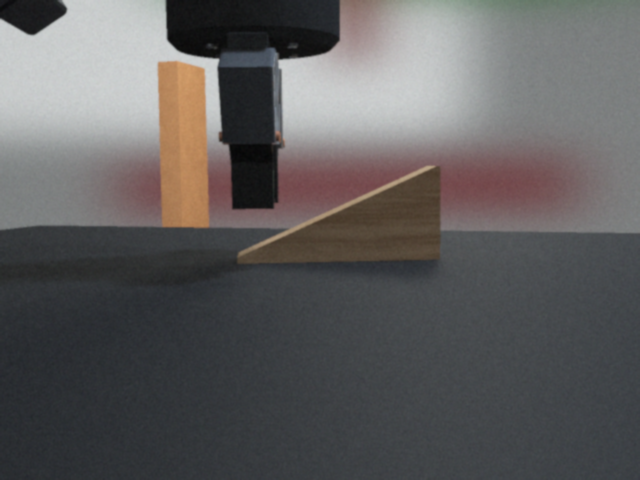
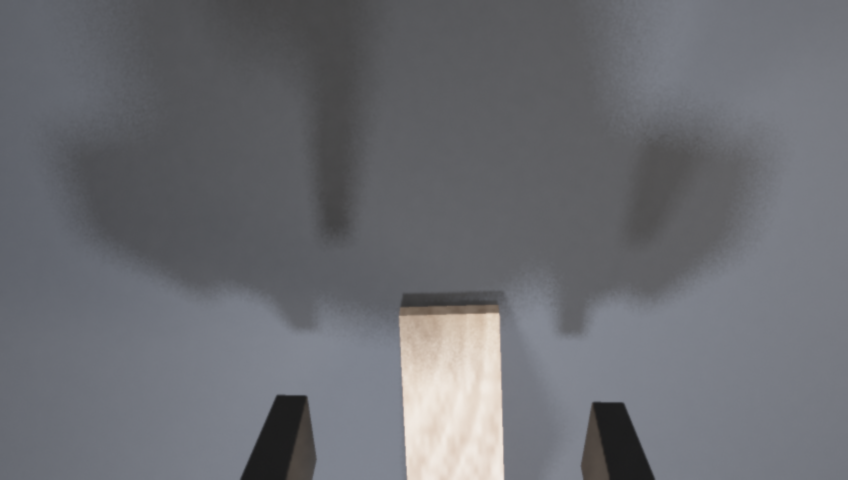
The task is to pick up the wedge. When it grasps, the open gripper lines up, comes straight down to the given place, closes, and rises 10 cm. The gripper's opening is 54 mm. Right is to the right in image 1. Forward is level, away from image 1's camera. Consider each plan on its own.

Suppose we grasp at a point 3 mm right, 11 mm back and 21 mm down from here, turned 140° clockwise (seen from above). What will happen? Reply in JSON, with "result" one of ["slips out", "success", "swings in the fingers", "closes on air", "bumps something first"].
{"result": "slips out"}

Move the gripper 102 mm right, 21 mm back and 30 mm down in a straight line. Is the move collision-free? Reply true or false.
false

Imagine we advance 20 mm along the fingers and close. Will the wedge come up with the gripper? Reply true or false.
true
